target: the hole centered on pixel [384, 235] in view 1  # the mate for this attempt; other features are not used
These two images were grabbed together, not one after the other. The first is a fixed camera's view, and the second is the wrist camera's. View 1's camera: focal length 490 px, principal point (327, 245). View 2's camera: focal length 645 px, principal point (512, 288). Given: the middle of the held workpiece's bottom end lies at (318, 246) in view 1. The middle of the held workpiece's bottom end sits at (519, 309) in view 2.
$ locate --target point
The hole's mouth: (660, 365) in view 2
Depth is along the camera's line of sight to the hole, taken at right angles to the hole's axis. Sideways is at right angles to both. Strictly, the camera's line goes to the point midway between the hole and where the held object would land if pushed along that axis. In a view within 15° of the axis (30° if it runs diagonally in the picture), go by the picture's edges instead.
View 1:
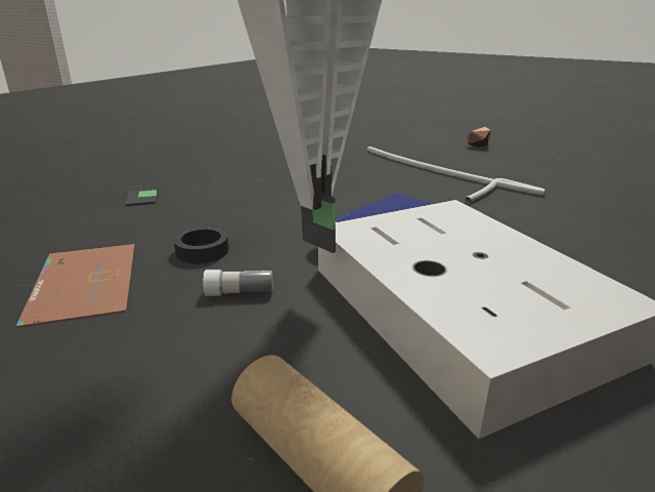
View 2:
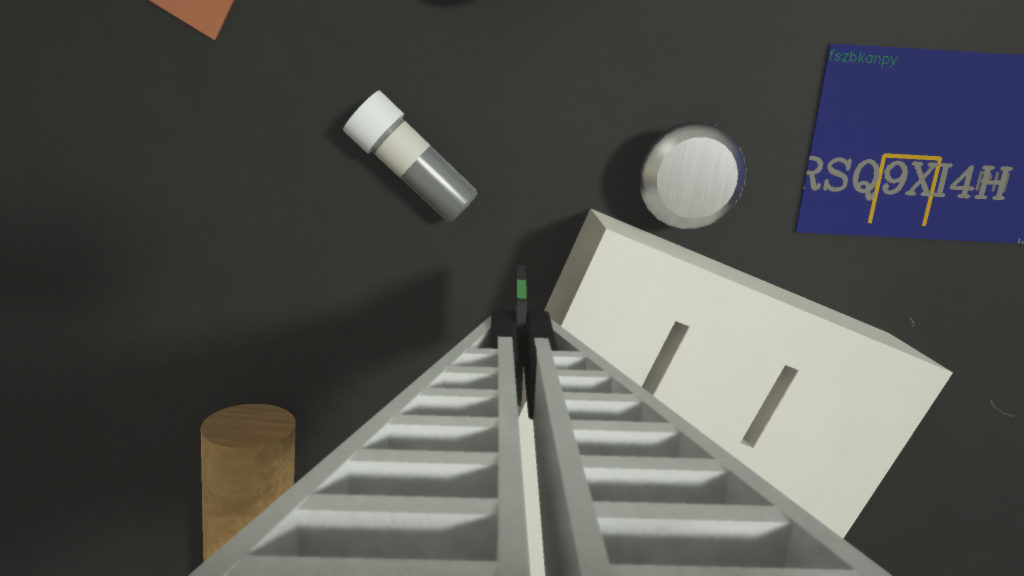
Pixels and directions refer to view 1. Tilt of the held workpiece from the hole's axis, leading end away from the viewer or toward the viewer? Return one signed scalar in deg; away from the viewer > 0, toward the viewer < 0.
1
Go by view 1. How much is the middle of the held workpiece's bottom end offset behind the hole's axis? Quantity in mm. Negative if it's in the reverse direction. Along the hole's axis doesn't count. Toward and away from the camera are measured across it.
-19.9
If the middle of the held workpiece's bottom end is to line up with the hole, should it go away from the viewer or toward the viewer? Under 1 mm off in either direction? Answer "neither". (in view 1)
away
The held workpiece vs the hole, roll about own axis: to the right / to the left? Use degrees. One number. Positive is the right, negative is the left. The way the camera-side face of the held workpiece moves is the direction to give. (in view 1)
20
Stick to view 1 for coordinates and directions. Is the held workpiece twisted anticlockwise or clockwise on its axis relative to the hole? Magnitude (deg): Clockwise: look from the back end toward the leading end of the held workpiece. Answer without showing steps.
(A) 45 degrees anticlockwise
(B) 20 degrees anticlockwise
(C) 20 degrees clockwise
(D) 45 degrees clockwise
B
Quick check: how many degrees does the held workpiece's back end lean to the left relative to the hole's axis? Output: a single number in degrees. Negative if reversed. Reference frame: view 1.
1
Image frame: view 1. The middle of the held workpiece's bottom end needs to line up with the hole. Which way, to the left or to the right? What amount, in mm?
37.3 mm right
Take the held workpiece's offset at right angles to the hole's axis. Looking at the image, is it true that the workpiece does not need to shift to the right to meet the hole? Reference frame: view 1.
No
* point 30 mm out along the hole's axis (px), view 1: (387, 187)
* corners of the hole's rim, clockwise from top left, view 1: (370, 227), (376, 226), (399, 243), (393, 244)
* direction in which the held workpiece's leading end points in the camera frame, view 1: [0.02, 0.89, 0.46]
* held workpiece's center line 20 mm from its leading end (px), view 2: (519, 336)
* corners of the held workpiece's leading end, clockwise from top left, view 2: (517, 264), (525, 265), (521, 352), (513, 351)
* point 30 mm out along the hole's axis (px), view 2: (691, 418)
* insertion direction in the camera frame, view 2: [-0.02, -0.29, 0.96]
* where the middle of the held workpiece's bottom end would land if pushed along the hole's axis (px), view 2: (519, 307)
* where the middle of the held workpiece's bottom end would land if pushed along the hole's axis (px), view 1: (318, 248)
